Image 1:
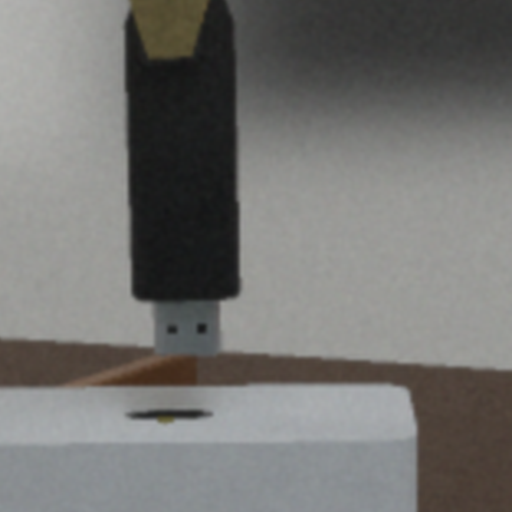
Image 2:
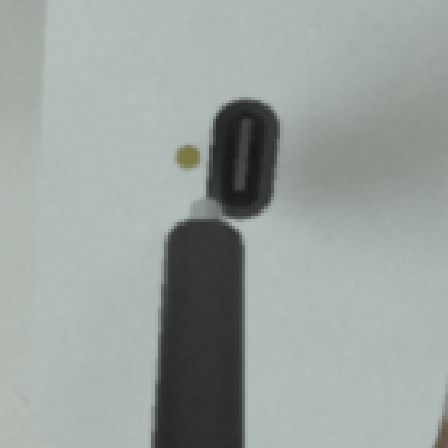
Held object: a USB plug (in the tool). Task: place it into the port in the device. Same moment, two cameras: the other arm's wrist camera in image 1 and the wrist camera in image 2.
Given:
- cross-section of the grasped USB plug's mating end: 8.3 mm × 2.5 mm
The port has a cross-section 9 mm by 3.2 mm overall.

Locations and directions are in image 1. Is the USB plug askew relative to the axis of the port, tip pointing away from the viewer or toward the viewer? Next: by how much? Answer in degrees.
away, 1°

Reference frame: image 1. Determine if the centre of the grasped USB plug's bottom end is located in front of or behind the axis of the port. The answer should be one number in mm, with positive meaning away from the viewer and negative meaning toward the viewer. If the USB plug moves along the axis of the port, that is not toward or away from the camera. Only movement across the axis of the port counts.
-3

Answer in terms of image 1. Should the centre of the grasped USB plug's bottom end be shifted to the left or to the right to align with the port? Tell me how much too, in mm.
left, 3 mm

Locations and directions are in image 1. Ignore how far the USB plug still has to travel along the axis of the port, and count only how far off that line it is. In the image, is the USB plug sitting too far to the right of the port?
Yes

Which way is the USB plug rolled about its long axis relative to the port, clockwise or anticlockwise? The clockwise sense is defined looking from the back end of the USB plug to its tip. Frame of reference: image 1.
anticlockwise

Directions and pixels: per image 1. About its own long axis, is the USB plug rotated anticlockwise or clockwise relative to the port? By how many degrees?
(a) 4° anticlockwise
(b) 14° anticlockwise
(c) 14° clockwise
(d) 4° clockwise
a
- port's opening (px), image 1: (169, 414)
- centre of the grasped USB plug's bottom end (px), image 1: (187, 353)
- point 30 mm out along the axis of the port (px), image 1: (163, 176)
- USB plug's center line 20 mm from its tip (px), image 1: (183, 192)
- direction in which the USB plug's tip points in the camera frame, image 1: [0.02, 0.98, 0.22]
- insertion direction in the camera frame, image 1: [0.02, 0.98, 0.21]
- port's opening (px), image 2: (242, 160)
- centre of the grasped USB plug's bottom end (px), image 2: (205, 242)
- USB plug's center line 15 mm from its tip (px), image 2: (202, 355)
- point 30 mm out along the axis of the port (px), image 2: (247, 384)
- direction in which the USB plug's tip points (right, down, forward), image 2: [0.01, -0.49, 0.87]
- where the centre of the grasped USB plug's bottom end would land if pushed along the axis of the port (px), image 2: (206, 187)
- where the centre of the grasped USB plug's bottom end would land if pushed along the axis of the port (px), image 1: (189, 419)
